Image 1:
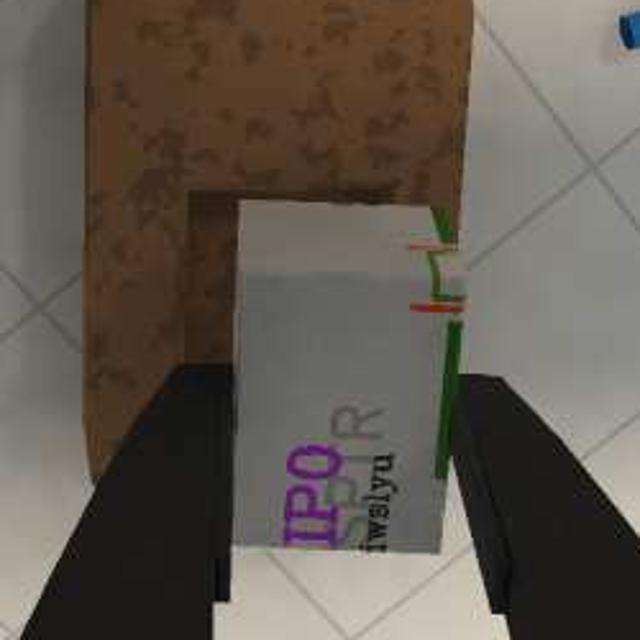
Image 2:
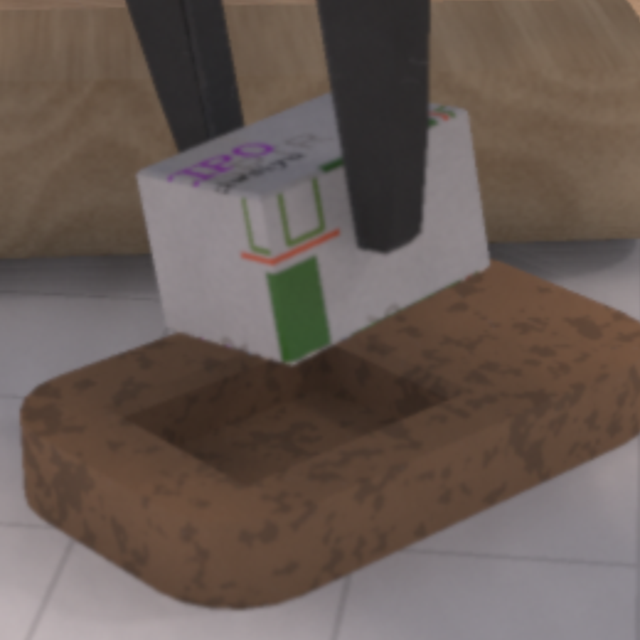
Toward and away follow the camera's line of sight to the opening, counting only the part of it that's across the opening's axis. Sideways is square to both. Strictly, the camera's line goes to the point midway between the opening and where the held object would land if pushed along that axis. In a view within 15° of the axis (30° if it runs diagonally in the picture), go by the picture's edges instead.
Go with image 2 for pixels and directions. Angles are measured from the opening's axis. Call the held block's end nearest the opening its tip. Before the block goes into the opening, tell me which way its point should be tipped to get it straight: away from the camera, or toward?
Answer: Away
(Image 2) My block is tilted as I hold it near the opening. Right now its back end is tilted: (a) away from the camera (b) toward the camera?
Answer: a
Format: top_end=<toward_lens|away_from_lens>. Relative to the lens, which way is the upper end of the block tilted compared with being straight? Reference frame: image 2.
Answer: top_end=away_from_lens
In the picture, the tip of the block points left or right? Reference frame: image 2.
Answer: right
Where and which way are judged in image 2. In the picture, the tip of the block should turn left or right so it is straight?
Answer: left
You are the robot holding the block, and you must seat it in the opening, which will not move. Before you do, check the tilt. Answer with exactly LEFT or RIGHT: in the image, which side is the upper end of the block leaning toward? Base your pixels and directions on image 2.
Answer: LEFT
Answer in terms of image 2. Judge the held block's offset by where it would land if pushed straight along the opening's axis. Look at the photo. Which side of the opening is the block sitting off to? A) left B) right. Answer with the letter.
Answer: B
